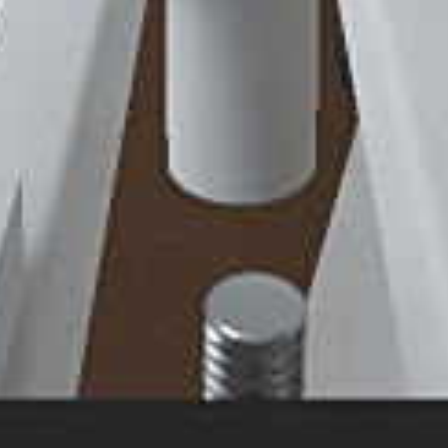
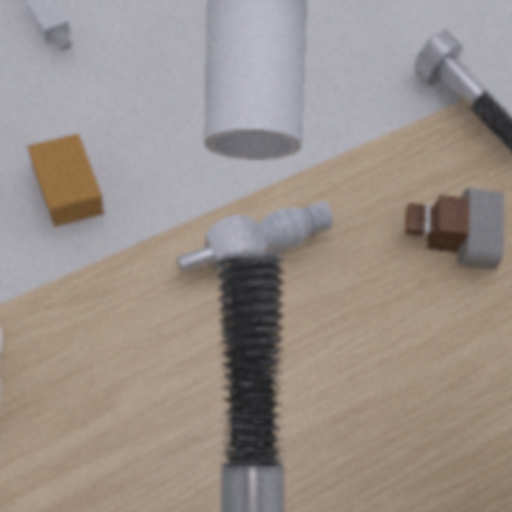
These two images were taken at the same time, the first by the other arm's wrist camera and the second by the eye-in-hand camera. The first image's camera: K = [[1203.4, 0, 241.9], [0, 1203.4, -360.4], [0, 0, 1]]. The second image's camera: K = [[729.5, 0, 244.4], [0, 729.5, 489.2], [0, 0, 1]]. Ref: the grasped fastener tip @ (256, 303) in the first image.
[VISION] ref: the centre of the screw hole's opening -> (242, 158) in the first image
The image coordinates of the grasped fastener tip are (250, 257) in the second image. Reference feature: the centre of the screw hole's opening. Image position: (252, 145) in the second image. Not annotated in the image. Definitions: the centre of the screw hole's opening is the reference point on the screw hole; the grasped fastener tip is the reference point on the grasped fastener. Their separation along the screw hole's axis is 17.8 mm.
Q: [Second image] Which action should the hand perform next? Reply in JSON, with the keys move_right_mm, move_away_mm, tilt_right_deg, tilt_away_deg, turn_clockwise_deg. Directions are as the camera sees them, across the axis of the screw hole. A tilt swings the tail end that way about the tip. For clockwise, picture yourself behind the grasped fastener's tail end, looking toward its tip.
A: {"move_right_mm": -0.1, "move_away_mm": -1.6, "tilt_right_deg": -2, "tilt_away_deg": 2, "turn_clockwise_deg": 0}
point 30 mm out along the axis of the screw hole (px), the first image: (242, 398)
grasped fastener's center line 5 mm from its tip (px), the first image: (254, 344)
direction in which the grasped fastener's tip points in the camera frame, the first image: [0.04, -0.99, -0.11]
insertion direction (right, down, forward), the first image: [0.00, -0.99, -0.16]
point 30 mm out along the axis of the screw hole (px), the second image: (247, 328)
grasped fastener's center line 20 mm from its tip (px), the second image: (251, 374)
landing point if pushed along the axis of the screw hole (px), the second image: (253, 148)
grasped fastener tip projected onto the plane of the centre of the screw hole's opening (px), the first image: (256, 158)
